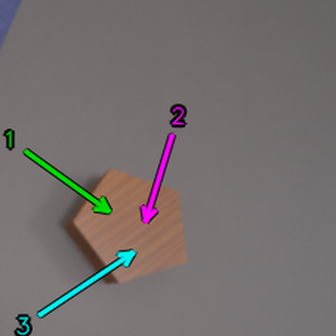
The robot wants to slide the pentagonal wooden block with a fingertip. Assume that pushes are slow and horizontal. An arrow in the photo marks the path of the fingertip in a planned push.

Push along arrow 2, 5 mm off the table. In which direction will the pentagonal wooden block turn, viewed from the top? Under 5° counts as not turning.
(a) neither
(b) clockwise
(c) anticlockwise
b

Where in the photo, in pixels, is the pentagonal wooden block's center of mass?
[126, 227]
